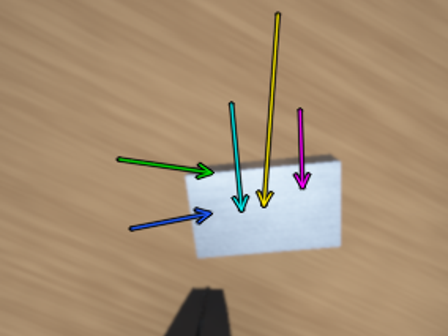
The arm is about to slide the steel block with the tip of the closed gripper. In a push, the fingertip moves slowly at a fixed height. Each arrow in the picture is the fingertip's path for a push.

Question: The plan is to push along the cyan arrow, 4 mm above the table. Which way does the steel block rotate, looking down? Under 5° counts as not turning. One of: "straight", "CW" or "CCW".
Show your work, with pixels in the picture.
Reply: The push goes from (231, 103) to (241, 209).
In the picture, it goes mostly down.
The center of mass is at (264, 205).
The push's line passes left of the center of mass.
Pushing down, left of the center of mass, turns it counterclockwise.
Answer: CCW
